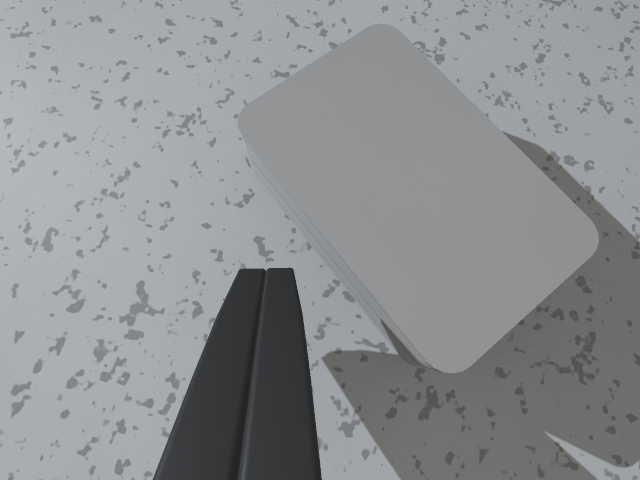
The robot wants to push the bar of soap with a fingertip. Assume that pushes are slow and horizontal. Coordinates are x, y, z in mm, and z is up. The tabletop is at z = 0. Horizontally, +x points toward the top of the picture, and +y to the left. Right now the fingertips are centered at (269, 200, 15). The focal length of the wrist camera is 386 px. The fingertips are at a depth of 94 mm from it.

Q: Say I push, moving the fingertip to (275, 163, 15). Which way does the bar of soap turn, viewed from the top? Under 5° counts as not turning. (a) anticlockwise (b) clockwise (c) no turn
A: a

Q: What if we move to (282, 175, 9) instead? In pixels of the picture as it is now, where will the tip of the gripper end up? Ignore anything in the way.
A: (368, 246)

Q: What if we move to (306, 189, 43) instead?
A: (318, 86)

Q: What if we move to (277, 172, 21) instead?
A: (385, 253)

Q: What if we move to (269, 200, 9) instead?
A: (272, 295)

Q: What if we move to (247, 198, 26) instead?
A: (269, 394)

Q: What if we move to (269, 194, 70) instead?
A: (273, 218)
